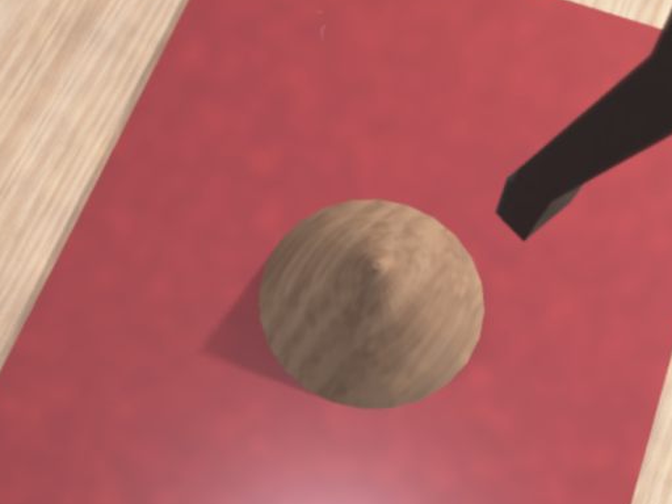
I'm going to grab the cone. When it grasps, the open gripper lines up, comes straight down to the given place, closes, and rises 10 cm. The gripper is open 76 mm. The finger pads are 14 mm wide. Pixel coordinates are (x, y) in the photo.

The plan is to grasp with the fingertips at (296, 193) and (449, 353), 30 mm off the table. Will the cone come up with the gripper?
No.
